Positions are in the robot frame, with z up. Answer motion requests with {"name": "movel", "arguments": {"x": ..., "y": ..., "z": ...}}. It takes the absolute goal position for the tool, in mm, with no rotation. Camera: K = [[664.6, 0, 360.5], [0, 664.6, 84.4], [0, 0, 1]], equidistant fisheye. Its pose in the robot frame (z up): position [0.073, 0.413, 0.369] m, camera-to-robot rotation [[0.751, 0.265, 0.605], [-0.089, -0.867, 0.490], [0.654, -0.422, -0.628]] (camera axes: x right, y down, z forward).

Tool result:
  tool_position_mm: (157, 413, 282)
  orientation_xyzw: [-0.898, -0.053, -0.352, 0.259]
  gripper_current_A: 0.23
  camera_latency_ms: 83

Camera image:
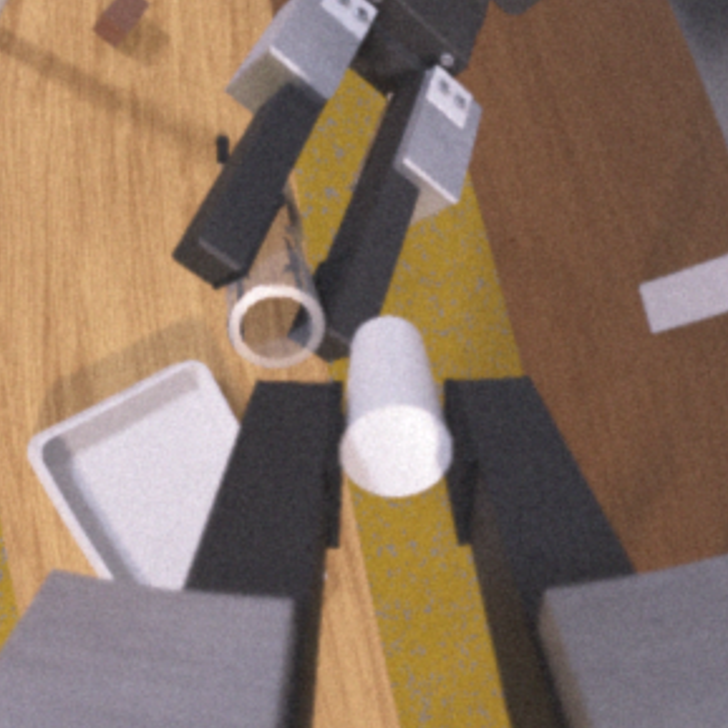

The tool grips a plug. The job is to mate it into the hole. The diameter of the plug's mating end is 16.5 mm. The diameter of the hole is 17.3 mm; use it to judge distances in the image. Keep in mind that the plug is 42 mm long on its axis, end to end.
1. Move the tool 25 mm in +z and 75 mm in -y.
{"name": "movel", "arguments": {"x": 157, "y": 338, "z": 307}}
